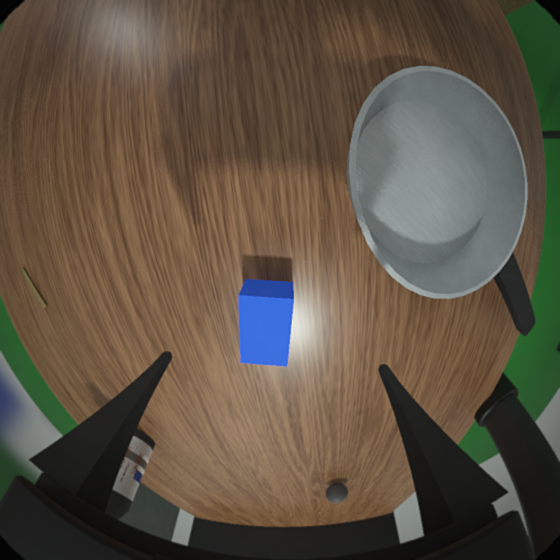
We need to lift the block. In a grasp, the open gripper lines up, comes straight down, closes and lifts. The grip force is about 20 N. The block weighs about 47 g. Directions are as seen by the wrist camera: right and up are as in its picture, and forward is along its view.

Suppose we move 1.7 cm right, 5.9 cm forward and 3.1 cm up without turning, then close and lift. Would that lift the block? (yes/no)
no

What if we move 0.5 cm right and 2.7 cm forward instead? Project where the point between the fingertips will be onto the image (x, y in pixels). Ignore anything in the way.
(285, 349)

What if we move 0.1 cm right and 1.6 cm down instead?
(275, 396)
